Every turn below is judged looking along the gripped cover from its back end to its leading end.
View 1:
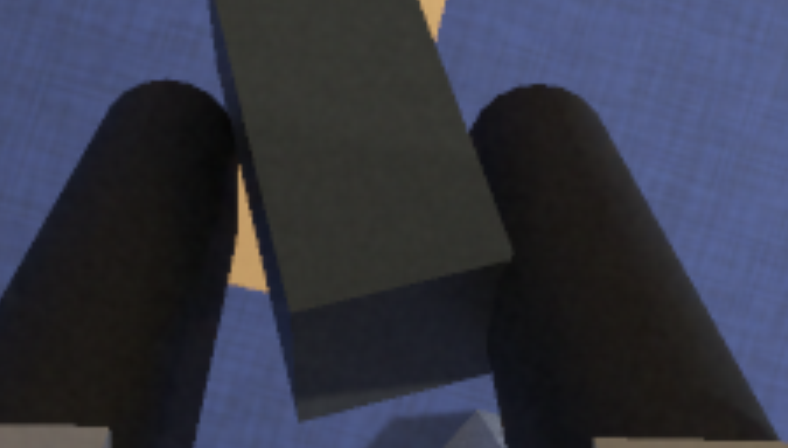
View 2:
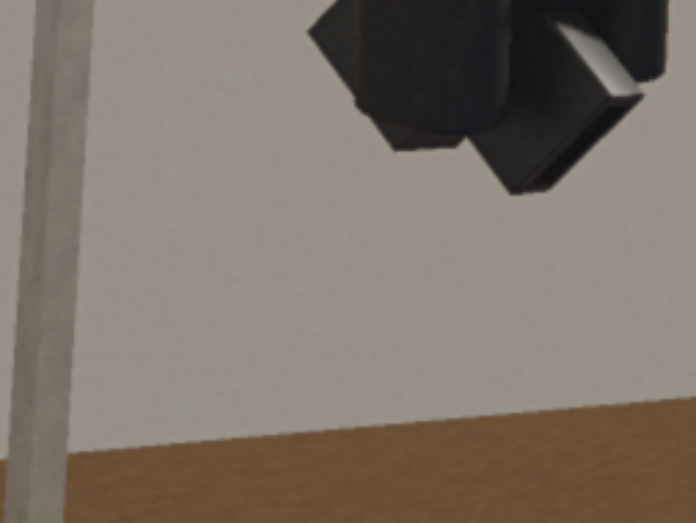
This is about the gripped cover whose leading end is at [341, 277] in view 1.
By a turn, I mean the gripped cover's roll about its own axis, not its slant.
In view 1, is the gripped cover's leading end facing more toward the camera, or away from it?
away
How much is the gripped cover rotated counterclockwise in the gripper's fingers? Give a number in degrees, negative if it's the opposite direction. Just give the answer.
+15
